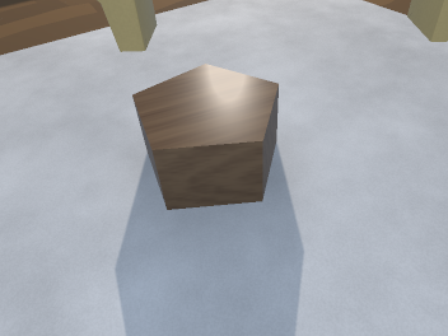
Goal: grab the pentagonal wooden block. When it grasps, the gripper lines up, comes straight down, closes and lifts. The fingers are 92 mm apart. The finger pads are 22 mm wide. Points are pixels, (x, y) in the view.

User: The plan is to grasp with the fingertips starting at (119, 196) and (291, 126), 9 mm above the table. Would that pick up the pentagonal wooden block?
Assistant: Yes
